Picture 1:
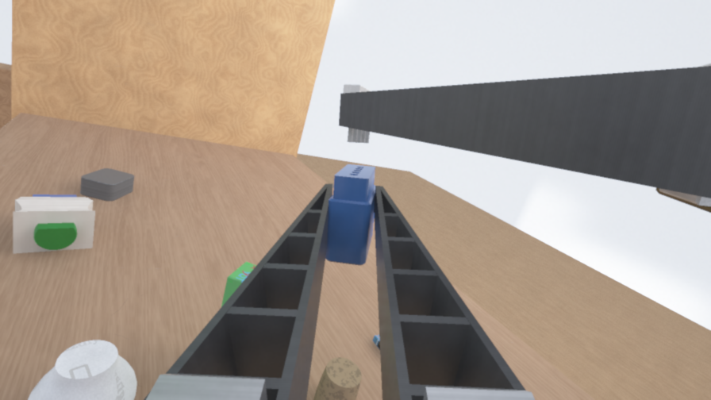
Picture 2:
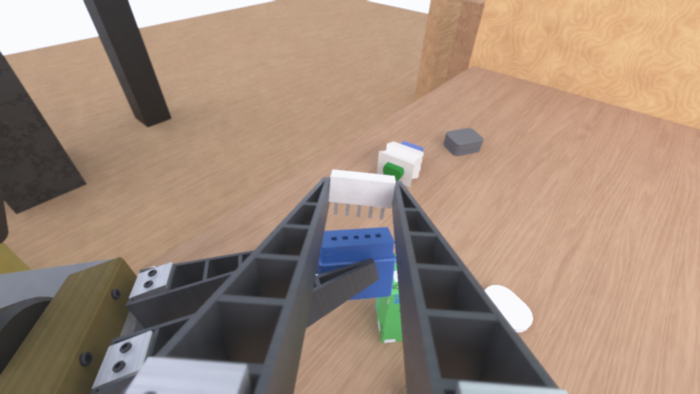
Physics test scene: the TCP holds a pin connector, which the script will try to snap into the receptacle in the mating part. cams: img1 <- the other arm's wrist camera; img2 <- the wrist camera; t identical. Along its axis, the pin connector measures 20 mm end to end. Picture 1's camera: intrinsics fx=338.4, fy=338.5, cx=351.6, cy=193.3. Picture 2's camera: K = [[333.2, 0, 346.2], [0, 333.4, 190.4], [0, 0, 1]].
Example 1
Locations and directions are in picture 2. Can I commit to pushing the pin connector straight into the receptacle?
No. Swing the pin connector's rear end 3.2° to the left, pivoting on its leading end. Roll it 12.2° anticlockwise, as seen from its rear end. Then slide it straight in.
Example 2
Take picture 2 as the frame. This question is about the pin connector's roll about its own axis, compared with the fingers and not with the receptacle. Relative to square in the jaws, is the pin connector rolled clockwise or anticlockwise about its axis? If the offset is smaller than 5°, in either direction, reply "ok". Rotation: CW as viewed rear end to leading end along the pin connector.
ok
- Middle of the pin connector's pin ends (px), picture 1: (358, 142)
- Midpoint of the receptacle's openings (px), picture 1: (357, 170)
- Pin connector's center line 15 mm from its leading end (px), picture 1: (362, 103)
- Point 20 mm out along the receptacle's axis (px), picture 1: (361, 119)
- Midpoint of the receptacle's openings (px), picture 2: (356, 236)
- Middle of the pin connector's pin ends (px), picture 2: (358, 216)
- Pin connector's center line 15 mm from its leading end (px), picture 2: (361, 186)
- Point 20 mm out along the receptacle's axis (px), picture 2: (358, 198)
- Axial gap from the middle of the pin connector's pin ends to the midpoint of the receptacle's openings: 11.0 mm
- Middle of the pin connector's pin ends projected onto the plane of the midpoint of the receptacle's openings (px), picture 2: (357, 236)
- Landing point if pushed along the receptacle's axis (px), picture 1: (356, 170)
